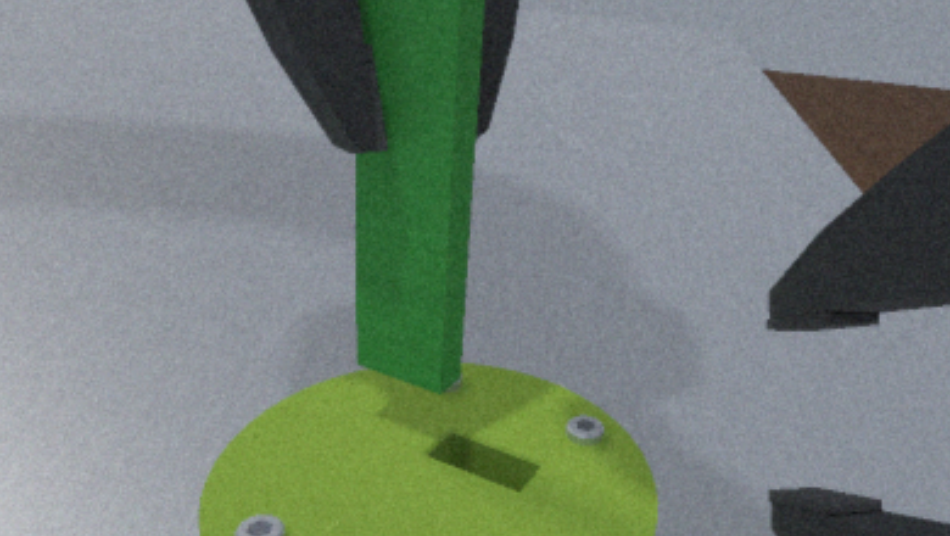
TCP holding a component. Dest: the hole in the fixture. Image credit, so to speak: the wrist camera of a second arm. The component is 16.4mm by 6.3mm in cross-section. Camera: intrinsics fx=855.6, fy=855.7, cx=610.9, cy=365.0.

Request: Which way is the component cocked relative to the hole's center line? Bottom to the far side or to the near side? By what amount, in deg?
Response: 3° to the near side
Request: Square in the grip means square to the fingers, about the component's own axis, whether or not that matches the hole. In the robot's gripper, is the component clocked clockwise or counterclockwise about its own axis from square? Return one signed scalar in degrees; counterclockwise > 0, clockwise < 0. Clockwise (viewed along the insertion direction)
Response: 30
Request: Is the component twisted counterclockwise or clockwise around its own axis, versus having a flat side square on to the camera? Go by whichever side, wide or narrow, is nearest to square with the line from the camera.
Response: Clockwise
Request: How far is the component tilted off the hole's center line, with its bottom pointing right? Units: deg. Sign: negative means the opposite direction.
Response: -2
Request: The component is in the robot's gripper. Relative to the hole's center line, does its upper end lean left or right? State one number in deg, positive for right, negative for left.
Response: 2
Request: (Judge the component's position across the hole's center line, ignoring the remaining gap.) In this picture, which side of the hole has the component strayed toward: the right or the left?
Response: It has strayed toward the left.
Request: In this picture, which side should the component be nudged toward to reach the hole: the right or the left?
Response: It should be nudged toward the right.
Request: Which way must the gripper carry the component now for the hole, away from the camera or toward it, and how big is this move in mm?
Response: Toward the camera, 8.7 mm.
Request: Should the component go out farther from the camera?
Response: No
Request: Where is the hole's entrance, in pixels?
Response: [484, 458]
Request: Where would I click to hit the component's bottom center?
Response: [408, 372]
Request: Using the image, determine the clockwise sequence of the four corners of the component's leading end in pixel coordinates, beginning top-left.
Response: [356, 365], [379, 350], [460, 379], [440, 395]
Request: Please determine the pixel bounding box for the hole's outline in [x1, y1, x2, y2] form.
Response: [426, 429, 541, 489]
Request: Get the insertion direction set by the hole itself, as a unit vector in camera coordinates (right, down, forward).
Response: [-0.12, 0.84, 0.53]
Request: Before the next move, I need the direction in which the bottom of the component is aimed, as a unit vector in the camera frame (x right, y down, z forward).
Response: [-0.14, 0.86, 0.48]
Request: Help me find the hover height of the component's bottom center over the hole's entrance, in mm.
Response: 11.6
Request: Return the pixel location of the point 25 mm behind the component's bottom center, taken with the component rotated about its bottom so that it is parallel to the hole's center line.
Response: [407, 236]
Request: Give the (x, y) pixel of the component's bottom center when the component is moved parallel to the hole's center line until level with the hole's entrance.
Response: [409, 427]
